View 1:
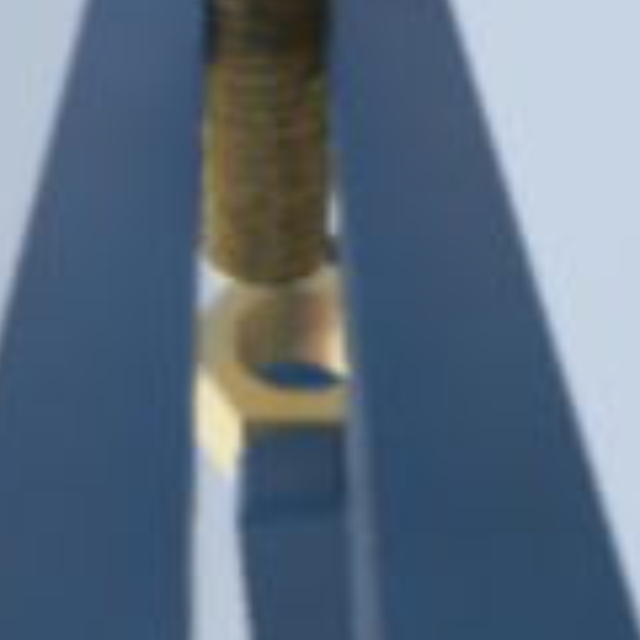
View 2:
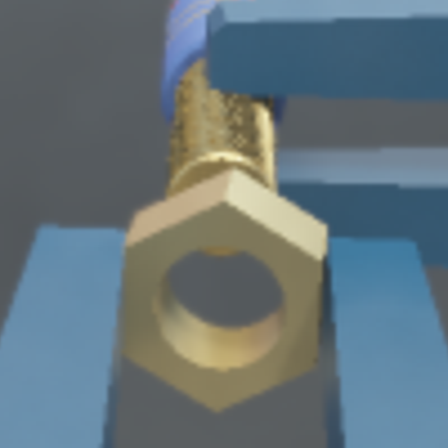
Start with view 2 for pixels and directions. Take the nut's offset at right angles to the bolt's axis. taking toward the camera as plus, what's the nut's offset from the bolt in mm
-2.7 mm

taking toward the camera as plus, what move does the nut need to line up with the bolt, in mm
+2.7 mm

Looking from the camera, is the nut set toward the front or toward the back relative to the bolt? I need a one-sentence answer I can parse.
It is set toward the back.

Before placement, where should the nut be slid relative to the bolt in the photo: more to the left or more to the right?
It should be slid more to the left.

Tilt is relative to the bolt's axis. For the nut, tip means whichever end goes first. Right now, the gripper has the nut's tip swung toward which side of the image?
Right

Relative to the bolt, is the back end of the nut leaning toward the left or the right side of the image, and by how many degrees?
Toward the left side, 5 degrees
